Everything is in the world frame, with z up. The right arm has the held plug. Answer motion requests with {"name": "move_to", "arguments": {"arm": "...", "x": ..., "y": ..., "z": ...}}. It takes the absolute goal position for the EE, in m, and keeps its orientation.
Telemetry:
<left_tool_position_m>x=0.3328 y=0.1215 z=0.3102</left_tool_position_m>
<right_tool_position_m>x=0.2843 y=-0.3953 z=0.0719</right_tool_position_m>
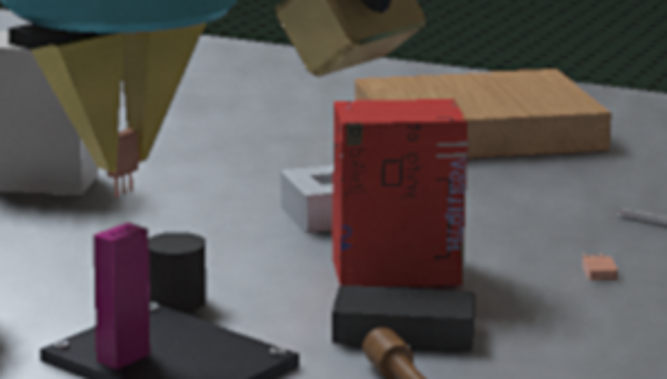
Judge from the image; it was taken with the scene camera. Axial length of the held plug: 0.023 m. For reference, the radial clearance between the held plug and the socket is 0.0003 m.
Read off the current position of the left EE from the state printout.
x=0.3328 y=0.1215 z=0.3102
